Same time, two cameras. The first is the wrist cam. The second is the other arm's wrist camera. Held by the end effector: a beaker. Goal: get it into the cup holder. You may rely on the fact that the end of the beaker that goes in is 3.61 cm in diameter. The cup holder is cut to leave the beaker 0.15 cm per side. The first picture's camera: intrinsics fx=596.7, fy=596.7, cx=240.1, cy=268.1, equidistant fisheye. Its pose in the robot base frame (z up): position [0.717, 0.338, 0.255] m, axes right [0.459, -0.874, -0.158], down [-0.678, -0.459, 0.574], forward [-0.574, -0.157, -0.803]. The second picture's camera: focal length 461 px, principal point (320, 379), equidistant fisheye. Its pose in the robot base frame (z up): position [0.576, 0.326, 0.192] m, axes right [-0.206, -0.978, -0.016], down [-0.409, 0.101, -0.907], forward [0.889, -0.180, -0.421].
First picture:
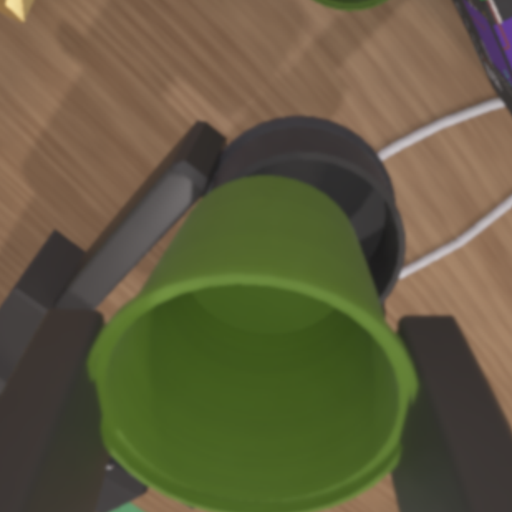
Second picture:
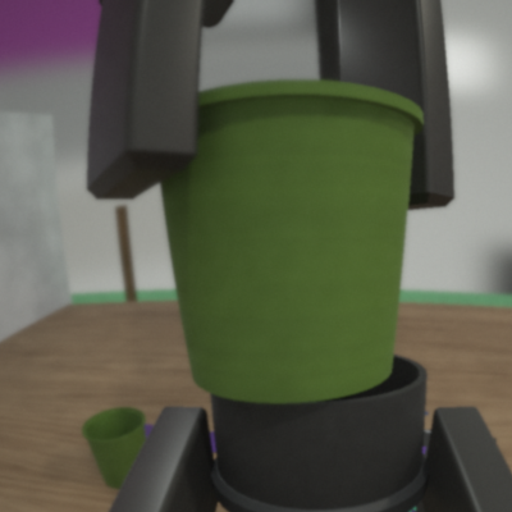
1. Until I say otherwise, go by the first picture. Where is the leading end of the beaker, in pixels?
(267, 261)
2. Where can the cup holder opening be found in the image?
(302, 253)
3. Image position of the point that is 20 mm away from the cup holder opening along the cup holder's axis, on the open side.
(306, 306)
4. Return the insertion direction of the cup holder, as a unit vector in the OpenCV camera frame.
[0.06, -0.47, 0.88]
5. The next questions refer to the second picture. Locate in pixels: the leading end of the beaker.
(291, 366)
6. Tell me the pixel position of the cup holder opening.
(317, 369)
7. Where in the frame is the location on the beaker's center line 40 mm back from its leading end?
(284, 140)
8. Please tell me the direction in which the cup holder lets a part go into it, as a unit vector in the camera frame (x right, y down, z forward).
[0.02, 0.96, 0.27]
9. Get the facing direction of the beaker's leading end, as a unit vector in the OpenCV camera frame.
[0.02, 0.95, 0.32]
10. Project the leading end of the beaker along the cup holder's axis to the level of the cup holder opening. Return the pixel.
(292, 377)
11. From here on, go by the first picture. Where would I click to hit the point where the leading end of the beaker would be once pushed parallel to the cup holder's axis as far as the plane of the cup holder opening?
(267, 256)
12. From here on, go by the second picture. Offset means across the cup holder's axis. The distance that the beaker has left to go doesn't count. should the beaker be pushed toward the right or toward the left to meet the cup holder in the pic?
toward the right
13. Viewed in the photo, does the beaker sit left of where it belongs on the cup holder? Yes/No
Yes
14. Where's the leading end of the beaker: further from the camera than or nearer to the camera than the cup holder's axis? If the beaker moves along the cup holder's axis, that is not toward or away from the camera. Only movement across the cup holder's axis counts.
Nearer
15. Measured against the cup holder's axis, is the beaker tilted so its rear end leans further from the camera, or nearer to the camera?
Nearer
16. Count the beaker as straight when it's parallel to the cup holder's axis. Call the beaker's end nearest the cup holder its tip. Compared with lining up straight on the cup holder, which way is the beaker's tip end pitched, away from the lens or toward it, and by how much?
Away from the lens, 3°
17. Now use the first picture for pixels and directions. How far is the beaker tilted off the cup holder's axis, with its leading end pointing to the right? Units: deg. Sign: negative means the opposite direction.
+2
